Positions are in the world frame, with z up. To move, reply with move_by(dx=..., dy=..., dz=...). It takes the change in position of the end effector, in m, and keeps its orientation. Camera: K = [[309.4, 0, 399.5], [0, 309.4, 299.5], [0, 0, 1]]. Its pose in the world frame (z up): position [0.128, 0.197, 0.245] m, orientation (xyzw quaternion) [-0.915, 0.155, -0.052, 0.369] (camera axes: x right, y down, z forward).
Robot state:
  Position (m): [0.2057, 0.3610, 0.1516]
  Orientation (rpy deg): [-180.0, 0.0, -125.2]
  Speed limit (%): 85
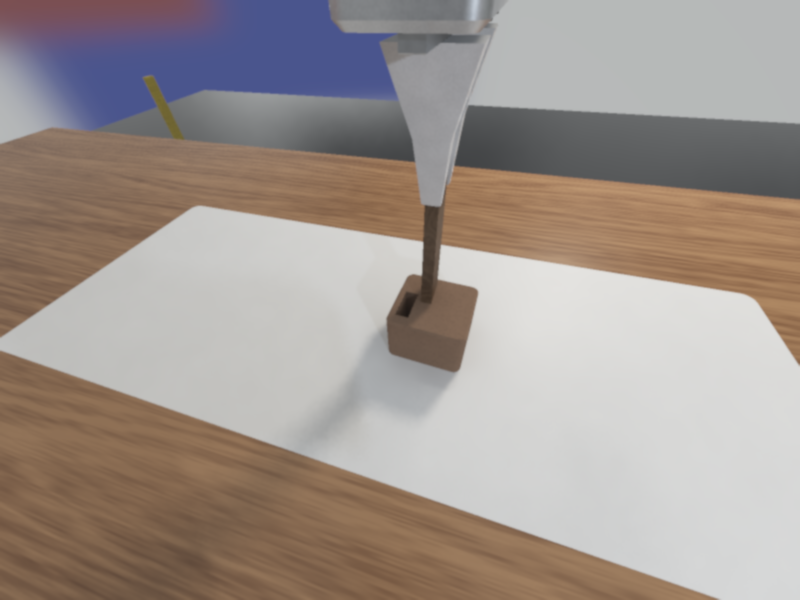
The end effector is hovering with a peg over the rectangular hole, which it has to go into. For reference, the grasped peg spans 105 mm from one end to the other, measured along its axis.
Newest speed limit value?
85%
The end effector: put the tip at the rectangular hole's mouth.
move_by(dx=-0.0209, dy=-0.0039, dz=-0.0012)
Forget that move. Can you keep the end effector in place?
move_by(dx=0.0000, dy=0.0000, dz=0.0000)
